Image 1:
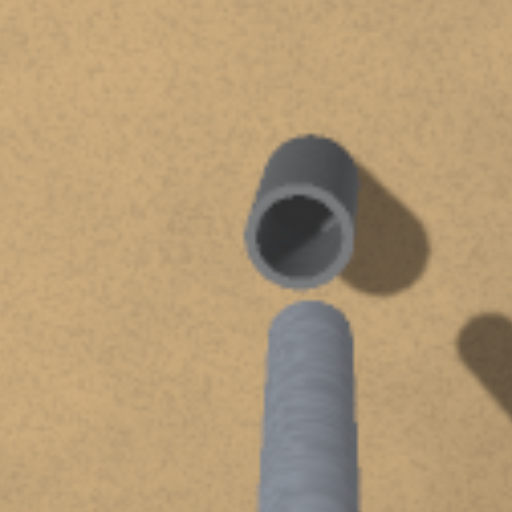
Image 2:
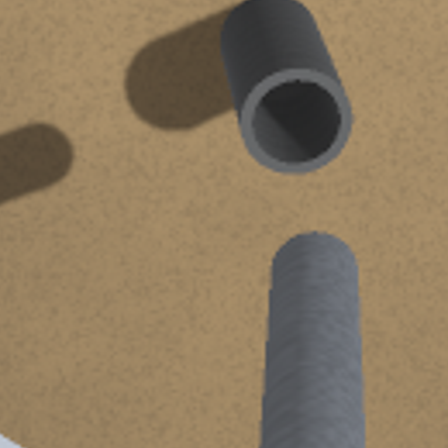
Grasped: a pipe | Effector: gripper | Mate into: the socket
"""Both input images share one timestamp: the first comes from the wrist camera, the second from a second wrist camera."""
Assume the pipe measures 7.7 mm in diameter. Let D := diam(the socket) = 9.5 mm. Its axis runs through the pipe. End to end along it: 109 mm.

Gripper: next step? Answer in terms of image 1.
Tilt the pipe's tail end 4° left and 7° closer to the camera, pivoting on its leading end. Shift the pipe 2.9 mm left and 0.8 mm closer to the camera. Then guide it straight in.
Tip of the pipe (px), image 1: (310, 338)
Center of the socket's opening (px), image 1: (299, 237)
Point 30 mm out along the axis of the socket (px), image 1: (281, 320)
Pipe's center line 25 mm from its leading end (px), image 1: (309, 476)
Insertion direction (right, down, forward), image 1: [0.00, -0.15, 0.99]
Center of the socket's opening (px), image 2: (296, 122)
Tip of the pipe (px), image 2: (314, 271)
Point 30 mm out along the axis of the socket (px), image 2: (337, 243)
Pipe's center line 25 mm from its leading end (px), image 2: (312, 419)
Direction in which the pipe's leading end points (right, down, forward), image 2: [-0.04, -0.28, 0.96]
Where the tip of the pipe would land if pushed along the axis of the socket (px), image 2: (276, 140)
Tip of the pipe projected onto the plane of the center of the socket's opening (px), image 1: (323, 249)
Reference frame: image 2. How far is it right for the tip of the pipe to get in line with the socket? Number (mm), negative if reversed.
2.7
